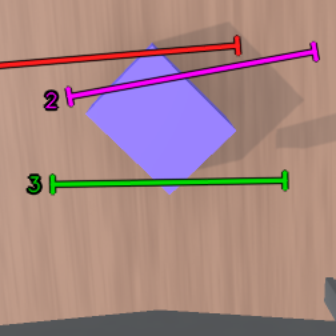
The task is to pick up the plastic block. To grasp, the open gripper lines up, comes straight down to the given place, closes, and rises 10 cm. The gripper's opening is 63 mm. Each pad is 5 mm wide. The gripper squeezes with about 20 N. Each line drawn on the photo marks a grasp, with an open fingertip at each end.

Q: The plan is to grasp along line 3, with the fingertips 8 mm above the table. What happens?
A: It slips out as the fingers close.
